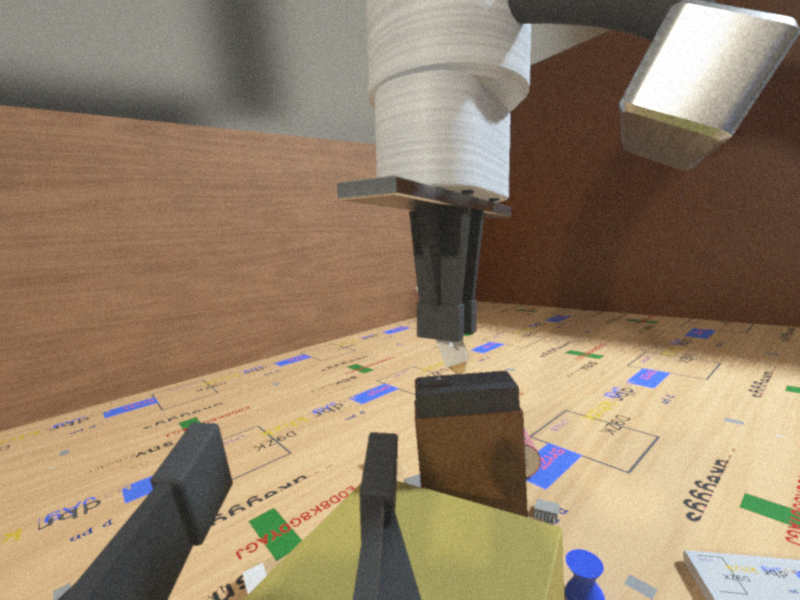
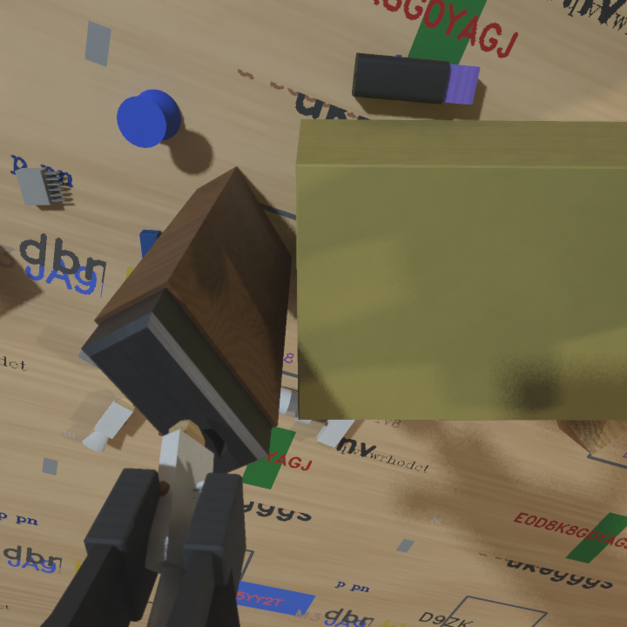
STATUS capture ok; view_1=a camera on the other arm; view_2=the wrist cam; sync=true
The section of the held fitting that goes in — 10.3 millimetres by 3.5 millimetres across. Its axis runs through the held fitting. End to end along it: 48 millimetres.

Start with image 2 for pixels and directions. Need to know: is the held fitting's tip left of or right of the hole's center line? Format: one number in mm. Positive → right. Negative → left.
-6.6
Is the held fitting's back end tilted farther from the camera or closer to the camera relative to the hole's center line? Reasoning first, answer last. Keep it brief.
If it were straight, the held fitting would be seen about 44° from end-on
It's seen about 56° from end-on
Its back end leans 56 - 44 = 12° farther from the camera, so its tip points closer to the camera
=> Farther
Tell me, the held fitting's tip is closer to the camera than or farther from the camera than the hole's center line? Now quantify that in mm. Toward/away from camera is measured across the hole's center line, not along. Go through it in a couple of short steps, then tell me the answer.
Image 2: tip at (190, 424), hole at (214, 441)
Image 1: tip at (461, 372), hole at (439, 382)
Let g be the gap along the axis, d the offset away from image 2's camera, and s the offset to the right in image 2
s ≈ -6.6 mm
In image 2 it looks -2.7 mm out along the axis: 0.71 g + 0.7 d + 0.03 s = -2.7
In image 1 it looks 10.9 mm across the axis (right is positive): -0.72 d - 0.69 s = 10.9
Solving: g = 5.2 mm, d = -8.8 mm
=> Closer, 8.8 mm
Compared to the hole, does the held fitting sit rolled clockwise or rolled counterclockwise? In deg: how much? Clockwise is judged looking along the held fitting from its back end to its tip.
0°
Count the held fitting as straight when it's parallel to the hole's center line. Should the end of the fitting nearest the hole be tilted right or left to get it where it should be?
right
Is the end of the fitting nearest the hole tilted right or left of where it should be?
left
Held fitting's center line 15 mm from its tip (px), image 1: (451, 344)
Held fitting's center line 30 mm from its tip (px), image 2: (179, 557)
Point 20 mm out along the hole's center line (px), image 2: (198, 506)
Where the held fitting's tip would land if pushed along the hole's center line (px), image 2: (195, 410)
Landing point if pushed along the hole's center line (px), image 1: (461, 382)
